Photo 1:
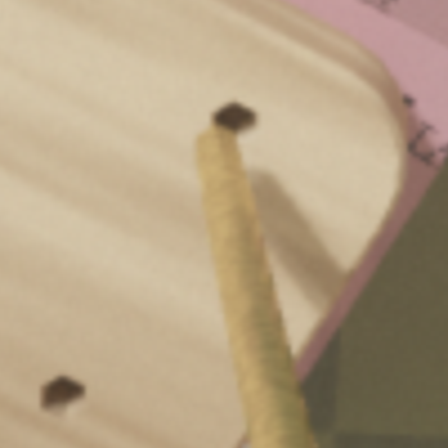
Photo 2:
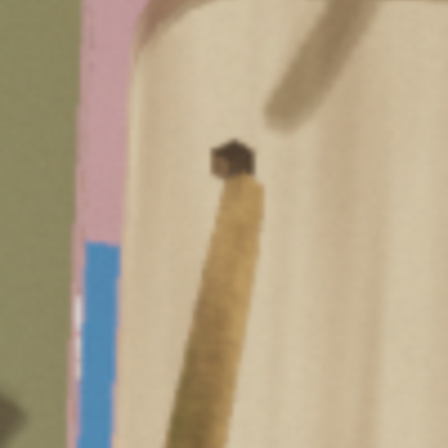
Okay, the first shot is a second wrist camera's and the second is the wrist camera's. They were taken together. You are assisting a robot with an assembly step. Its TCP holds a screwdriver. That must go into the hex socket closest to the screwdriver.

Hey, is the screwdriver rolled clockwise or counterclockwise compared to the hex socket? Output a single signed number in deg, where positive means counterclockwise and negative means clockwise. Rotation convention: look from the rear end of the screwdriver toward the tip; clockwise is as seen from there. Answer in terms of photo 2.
+1.1
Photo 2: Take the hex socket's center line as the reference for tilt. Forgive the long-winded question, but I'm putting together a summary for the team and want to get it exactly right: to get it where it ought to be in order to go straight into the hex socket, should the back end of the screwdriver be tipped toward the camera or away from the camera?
Away
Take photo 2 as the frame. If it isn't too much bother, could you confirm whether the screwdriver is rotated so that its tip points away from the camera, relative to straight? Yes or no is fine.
Yes
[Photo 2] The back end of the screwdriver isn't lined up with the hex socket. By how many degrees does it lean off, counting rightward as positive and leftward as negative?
-7.3°
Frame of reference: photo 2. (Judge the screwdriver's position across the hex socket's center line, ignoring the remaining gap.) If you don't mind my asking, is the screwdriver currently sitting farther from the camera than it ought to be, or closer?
farther
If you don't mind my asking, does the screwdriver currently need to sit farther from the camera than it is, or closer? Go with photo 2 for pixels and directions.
closer
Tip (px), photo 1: (215, 145)
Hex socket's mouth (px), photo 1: (234, 124)
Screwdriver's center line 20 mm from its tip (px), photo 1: (240, 261)
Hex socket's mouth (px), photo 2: (233, 162)
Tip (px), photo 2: (244, 195)
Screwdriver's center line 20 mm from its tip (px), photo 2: (222, 304)
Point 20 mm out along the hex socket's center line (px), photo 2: (256, 299)
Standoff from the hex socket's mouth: 3.3 mm
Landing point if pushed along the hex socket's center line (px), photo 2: (240, 174)
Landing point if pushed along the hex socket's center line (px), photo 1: (219, 125)
